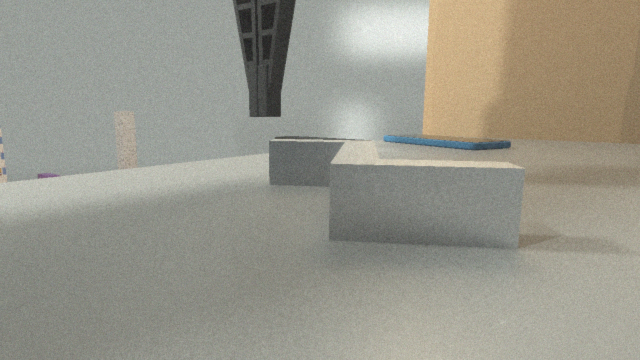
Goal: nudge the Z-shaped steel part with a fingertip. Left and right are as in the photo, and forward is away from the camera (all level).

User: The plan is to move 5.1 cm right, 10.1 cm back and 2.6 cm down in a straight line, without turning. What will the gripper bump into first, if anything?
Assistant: The Z-shaped steel part
